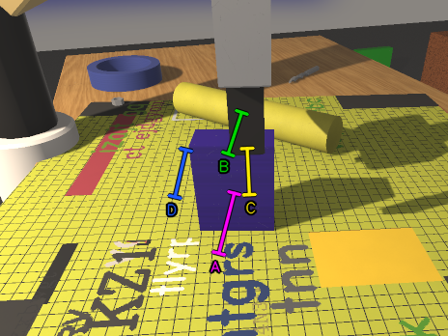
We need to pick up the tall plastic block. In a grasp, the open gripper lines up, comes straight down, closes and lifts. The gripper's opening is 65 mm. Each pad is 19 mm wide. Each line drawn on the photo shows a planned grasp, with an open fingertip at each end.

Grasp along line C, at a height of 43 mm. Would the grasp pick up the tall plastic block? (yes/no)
yes
